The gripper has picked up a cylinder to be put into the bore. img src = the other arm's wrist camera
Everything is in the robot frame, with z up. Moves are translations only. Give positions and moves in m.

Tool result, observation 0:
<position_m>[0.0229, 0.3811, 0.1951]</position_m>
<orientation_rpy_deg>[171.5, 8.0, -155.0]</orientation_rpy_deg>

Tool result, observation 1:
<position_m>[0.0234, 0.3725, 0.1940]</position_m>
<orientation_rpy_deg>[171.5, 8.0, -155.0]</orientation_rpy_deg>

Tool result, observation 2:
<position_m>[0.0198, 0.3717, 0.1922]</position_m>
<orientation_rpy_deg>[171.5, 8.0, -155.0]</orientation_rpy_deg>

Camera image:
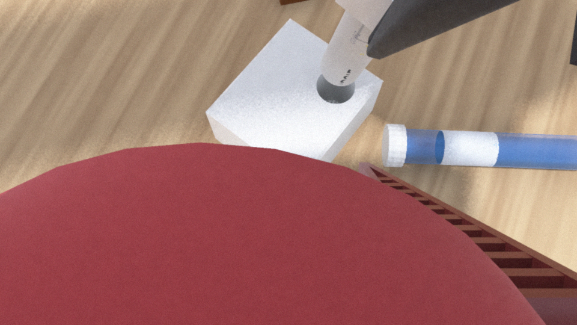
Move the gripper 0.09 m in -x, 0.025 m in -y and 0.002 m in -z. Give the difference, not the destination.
[-0.0900, -0.0250, -0.0020]

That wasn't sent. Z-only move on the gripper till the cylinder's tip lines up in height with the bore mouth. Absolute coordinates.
[0.0198, 0.3717, 0.1790]

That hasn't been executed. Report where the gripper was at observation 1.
[0.0234, 0.3725, 0.1940]
